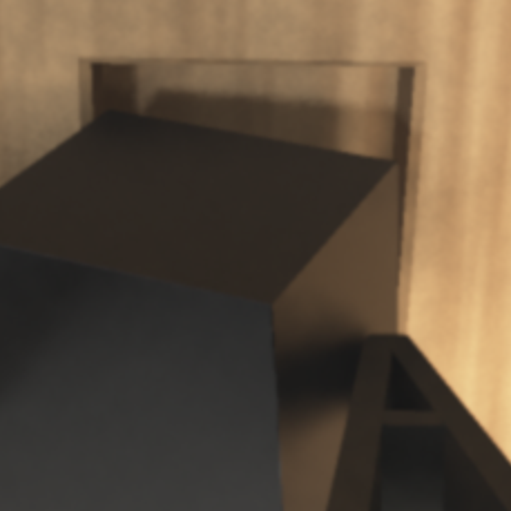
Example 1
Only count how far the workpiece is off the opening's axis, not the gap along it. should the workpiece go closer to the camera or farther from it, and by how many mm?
closer to the camera, 3 mm

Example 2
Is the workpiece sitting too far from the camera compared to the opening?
Yes

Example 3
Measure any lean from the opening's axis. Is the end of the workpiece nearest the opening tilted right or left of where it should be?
right

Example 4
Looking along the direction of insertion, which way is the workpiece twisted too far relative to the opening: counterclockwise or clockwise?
counterclockwise
